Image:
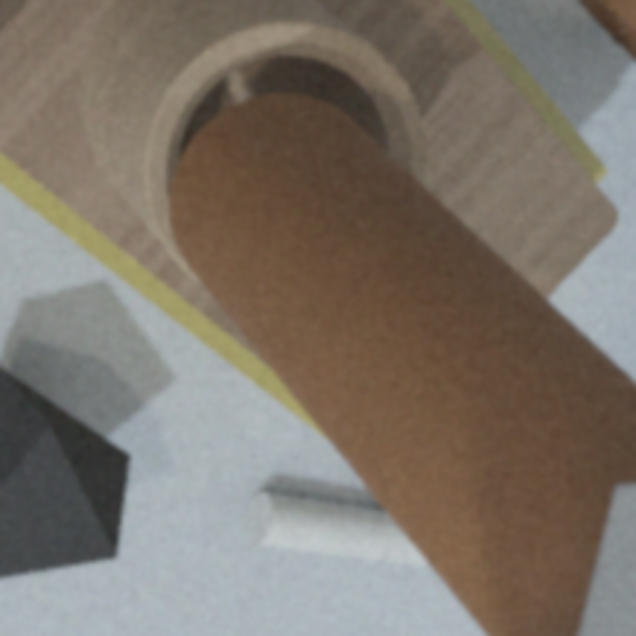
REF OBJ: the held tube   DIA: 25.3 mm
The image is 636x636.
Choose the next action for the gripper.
Tilt the held tube's rear end 2.3 deg up in the image, pivoting on its tip. Move the held tube 4 mm right. Then slide it straight in.

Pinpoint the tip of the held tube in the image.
[279, 202]

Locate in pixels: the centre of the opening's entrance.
[293, 173]

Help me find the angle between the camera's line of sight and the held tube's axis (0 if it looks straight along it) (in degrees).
31.8 deg

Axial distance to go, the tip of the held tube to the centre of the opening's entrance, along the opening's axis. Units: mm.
6 mm

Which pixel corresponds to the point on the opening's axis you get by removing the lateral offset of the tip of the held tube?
[311, 190]

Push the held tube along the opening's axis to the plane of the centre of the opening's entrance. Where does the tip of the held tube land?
[261, 184]
